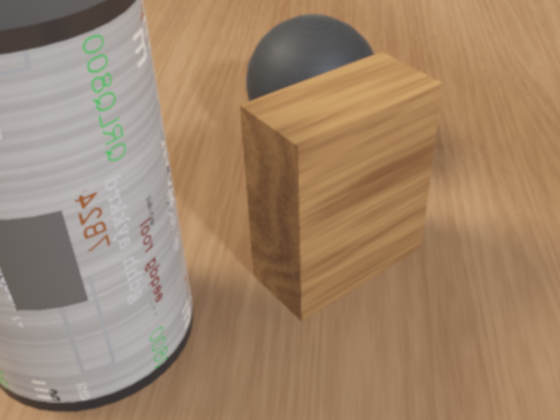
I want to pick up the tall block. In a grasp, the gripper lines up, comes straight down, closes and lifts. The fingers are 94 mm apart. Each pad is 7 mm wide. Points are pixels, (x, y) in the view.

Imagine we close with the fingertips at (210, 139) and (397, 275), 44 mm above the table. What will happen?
It's held firmly, and lifts cleanly.
